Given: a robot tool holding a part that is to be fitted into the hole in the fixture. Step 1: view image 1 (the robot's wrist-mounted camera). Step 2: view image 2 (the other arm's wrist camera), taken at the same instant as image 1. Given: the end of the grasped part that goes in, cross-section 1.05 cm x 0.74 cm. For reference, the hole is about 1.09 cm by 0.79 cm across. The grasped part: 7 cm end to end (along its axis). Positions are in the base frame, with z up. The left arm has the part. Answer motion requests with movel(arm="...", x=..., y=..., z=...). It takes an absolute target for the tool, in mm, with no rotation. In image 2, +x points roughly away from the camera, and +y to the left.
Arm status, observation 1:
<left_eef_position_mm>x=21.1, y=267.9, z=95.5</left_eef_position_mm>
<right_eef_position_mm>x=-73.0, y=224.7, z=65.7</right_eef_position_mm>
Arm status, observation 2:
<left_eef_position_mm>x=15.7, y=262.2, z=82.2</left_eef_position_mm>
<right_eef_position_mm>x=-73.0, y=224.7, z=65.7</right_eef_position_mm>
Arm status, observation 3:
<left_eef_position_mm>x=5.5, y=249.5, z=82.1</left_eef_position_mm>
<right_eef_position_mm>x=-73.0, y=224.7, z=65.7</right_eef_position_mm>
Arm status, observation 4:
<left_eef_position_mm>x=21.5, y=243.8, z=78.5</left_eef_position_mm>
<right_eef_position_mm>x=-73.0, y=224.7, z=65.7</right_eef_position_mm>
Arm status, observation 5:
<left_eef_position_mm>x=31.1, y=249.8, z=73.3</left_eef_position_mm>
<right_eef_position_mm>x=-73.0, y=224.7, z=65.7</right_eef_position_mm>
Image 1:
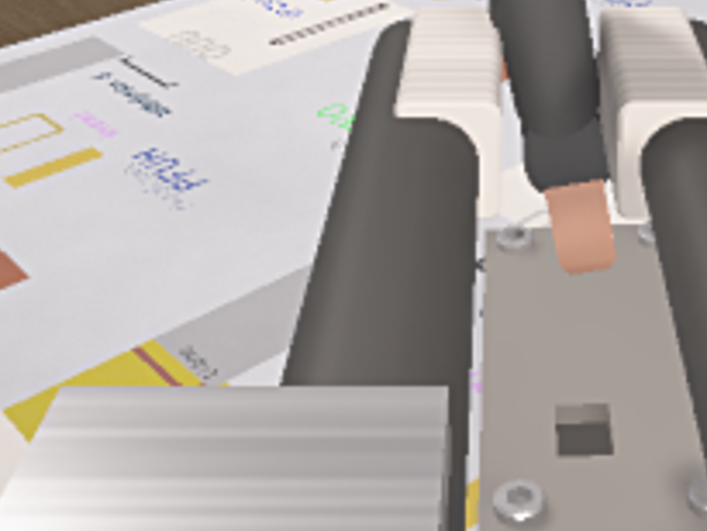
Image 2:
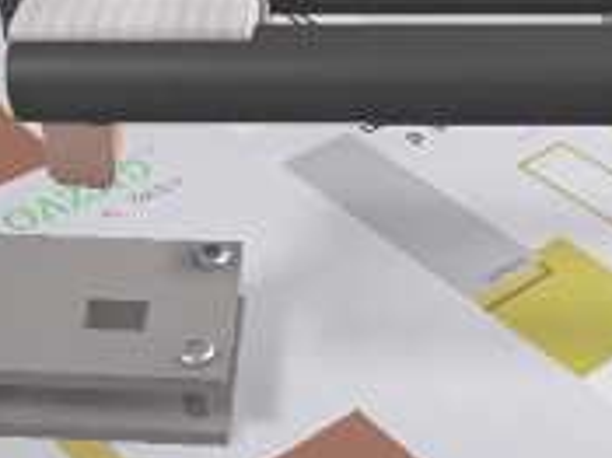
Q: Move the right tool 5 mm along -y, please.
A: movel(arm="right", x=-73.0, y=219.7, z=65.7)
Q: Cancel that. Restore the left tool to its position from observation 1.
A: movel(arm="left", x=21.1, y=267.9, z=95.5)
